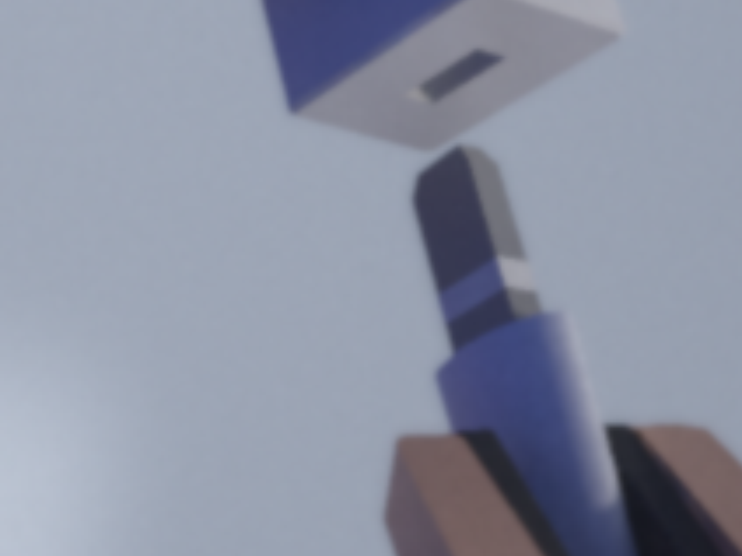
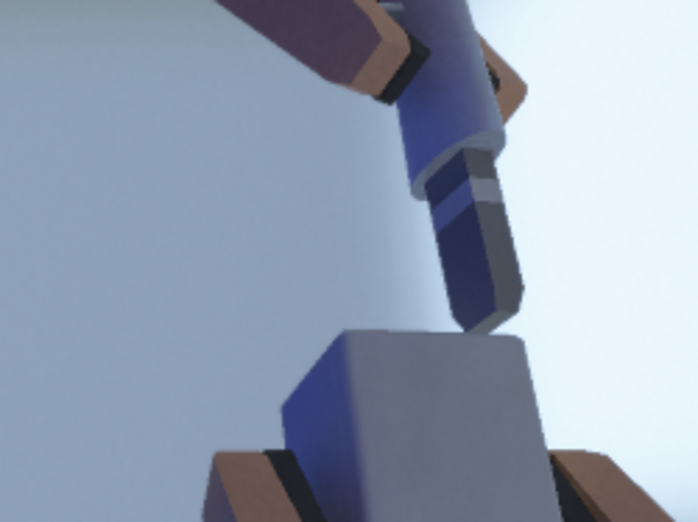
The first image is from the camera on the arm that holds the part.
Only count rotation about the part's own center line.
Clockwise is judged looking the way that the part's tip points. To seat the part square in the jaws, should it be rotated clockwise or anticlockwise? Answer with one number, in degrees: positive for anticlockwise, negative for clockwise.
21
